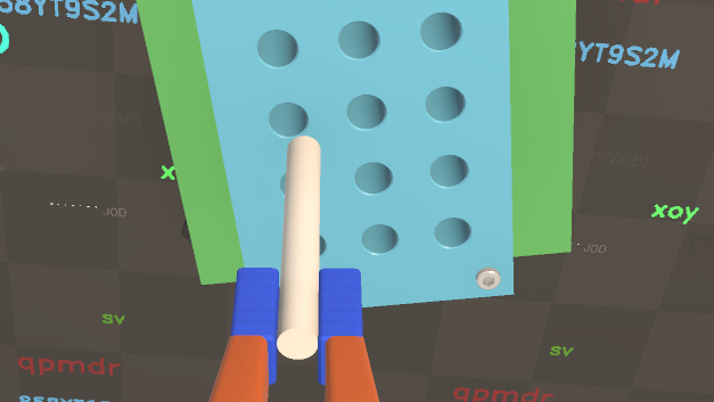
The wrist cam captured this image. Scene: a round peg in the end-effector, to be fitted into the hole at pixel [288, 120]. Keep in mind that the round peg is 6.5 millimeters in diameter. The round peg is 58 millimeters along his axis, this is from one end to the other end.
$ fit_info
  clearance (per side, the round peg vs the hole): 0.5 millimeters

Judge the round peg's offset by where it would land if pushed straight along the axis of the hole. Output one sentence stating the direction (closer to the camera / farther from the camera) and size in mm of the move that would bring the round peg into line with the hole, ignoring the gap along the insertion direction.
Move it 4.2 mm closer to the camera.

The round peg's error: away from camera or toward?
Away from the camera.

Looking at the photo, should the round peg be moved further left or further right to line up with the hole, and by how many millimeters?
Further left, 3.3 mm

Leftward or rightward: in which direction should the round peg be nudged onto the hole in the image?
Leftward

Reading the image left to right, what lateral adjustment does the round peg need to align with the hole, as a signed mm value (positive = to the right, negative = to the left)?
-3.3 mm
